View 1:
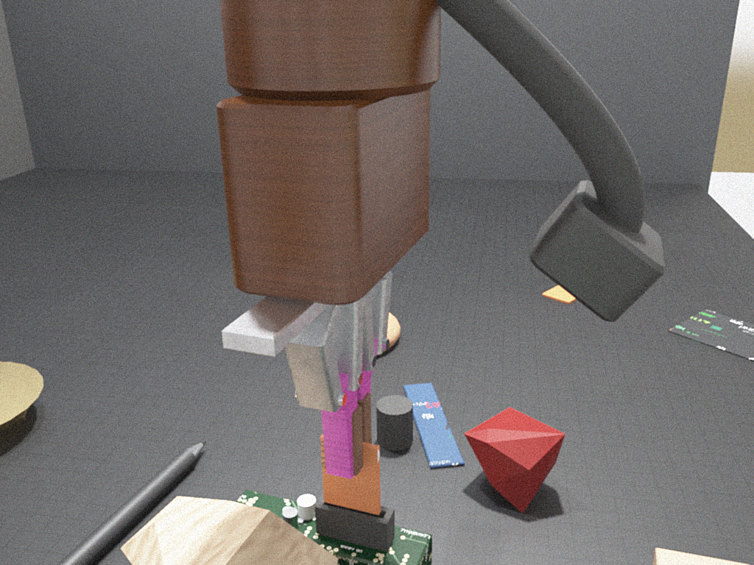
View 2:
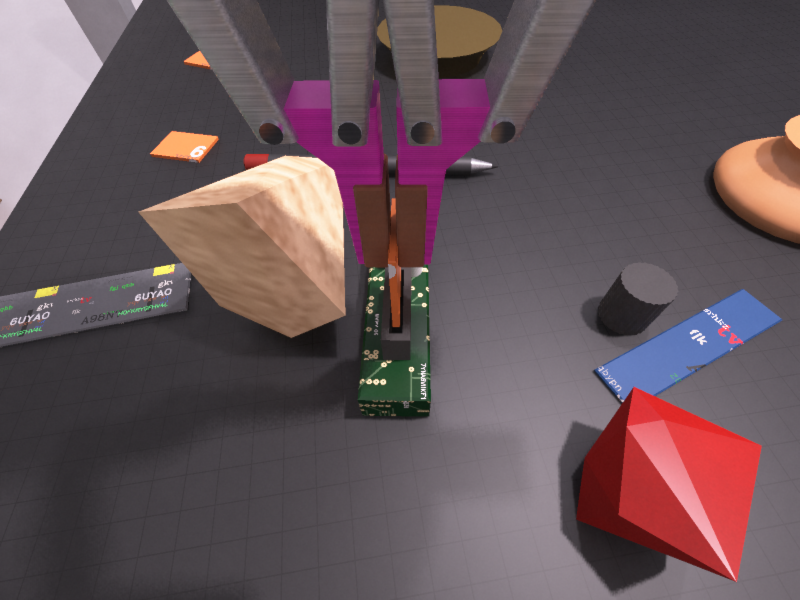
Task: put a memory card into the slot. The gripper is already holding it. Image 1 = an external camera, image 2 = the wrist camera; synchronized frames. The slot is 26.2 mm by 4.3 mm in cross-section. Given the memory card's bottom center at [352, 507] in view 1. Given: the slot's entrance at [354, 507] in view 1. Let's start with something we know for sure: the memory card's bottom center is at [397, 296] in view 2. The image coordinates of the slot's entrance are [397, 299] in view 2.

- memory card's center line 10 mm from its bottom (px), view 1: [351, 486]
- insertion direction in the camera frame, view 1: [0.02, 0.93, 0.38]
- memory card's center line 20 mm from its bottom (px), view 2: [395, 257]
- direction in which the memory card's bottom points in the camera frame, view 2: [0.02, 0.57, 0.82]
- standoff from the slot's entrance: 0 mm
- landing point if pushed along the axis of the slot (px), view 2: [397, 296]
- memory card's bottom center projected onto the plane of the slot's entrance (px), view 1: [352, 507]
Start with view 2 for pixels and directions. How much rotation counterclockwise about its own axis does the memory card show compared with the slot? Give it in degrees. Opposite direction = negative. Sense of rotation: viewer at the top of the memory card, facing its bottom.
0
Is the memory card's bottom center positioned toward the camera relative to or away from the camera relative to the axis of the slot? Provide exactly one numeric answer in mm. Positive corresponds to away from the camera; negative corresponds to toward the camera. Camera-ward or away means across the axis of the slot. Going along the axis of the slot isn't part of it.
1
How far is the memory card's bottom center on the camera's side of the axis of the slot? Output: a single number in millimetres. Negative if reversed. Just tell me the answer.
-1
